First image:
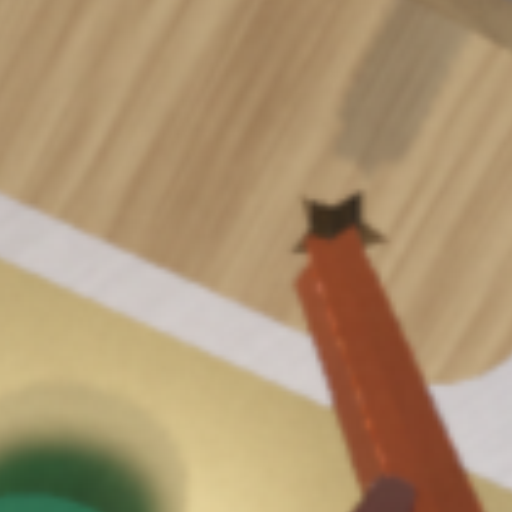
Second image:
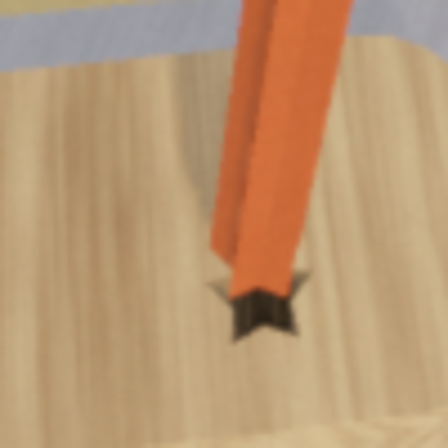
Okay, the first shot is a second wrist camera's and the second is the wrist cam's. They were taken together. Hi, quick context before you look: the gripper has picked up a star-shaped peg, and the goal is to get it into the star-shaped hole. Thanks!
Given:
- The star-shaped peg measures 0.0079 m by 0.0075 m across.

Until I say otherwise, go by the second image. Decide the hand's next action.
Tilt the star-shaped peg's back end 7° to the left and 9° toward the viewer, pivoting on its leading end. Then guide it straight in.
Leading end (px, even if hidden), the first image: [332, 261]
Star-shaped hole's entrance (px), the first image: [337, 231]
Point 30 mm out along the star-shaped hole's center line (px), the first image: [321, 379]
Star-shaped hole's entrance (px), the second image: [261, 294]
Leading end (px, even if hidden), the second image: [255, 263]
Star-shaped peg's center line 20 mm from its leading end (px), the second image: [277, 136]
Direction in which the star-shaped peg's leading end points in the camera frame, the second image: [-0.11, 0.69, 0.72]
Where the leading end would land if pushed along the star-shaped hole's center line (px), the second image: [257, 292]
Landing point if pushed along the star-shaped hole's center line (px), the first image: [336, 228]
